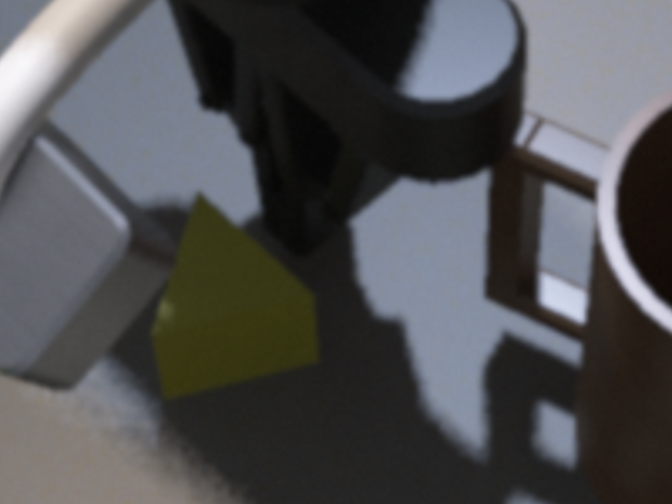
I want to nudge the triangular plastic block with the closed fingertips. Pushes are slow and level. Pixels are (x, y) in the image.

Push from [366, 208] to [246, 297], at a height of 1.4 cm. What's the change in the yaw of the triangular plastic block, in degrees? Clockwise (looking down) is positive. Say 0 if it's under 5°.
0
